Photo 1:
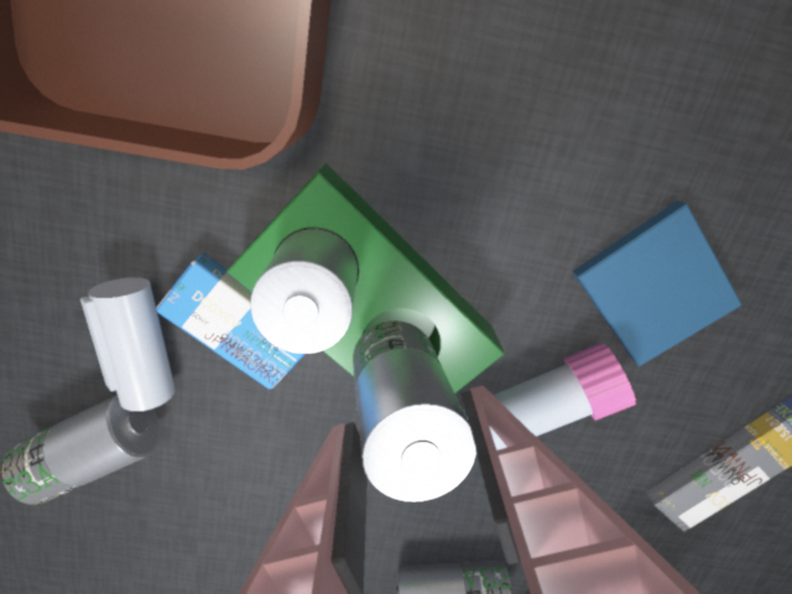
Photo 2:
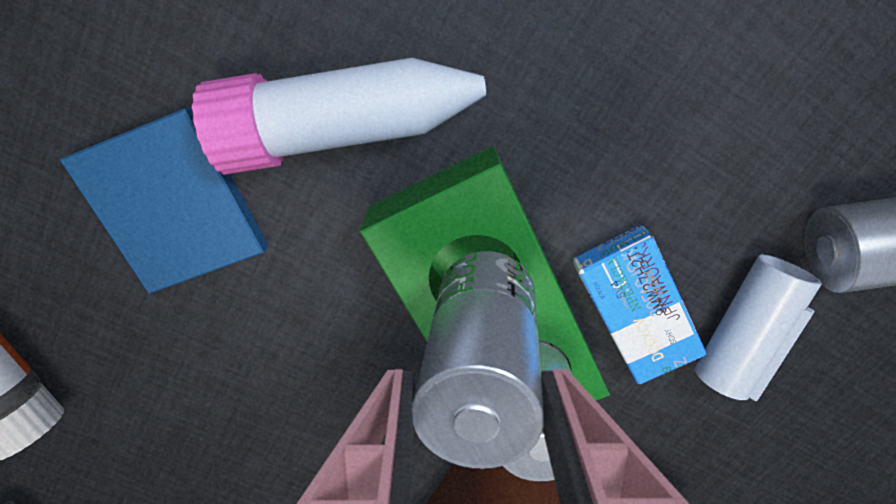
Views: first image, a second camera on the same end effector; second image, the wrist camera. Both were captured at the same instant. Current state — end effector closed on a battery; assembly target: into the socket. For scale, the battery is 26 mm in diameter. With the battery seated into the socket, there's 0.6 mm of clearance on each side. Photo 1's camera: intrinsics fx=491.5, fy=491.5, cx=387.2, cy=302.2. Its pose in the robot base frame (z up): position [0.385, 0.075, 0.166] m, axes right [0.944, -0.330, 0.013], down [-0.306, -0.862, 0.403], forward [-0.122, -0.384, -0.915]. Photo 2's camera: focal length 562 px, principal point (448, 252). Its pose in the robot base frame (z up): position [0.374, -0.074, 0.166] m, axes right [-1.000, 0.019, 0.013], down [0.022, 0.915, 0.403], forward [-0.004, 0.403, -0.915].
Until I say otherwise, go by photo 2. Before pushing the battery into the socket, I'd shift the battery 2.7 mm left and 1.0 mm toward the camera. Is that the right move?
Not yet. Tilt the battery's back end 7.0° right, pivoting on its tip. Then make that move, and slide it straight in.
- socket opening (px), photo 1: (400, 345)
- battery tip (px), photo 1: (392, 357)
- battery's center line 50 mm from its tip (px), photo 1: (420, 455)
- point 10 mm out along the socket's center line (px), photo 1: (402, 360)
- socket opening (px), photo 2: (475, 278)
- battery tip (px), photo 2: (487, 293)
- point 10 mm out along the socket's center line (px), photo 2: (477, 295)
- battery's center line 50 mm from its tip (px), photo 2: (476, 421)
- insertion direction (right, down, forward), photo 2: [-0.01, -0.40, 0.92]
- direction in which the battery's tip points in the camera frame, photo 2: [0.11, -0.43, 0.89]
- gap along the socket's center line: 7.8 mm
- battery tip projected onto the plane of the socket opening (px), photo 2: (485, 280)
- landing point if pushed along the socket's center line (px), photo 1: (392, 346)
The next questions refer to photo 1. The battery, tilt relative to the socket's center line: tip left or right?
left
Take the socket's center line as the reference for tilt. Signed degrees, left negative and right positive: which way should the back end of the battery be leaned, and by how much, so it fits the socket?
-6.0°
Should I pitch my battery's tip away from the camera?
No.
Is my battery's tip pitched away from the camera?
Yes.
